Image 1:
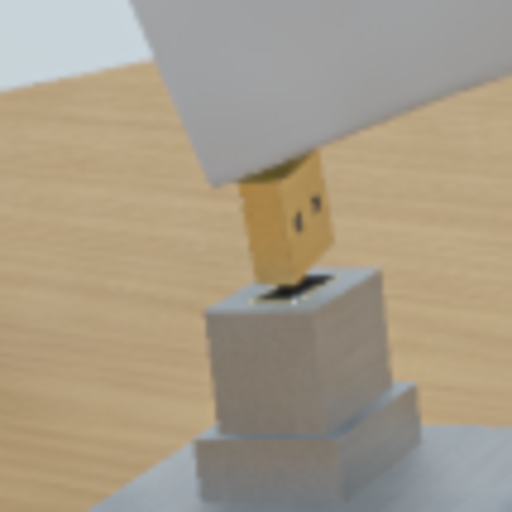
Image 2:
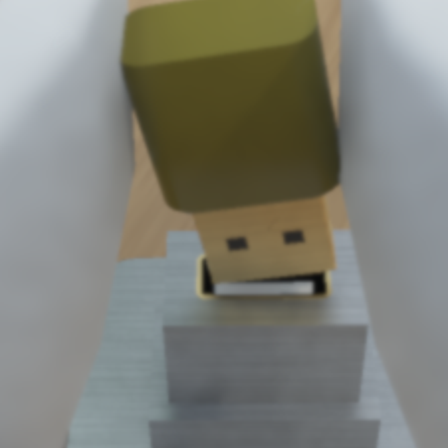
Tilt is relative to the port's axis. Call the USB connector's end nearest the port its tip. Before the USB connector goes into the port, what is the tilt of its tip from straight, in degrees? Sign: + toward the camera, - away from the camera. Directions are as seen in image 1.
-9.5°

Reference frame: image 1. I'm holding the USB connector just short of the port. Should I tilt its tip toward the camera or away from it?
Toward the camera.

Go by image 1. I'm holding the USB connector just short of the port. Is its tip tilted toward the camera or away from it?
Away from the camera.

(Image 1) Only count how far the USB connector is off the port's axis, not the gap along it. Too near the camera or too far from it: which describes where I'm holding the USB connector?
Too far from it.

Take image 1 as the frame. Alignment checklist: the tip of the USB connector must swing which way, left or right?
left

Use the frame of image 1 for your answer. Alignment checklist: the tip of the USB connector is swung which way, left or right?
right
